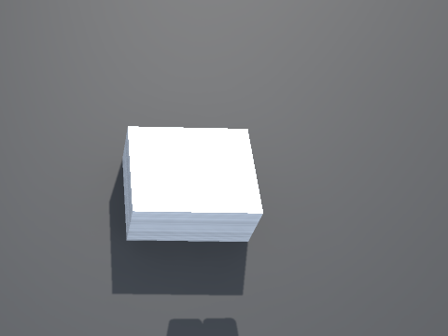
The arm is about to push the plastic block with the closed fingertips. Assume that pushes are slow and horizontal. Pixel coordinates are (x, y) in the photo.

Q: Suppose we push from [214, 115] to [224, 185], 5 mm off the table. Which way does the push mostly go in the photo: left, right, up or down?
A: down

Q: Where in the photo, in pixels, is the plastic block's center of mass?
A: [187, 184]

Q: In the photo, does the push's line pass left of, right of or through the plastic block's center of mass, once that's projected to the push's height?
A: Right of it

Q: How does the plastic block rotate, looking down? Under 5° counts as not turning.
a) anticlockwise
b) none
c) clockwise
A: c
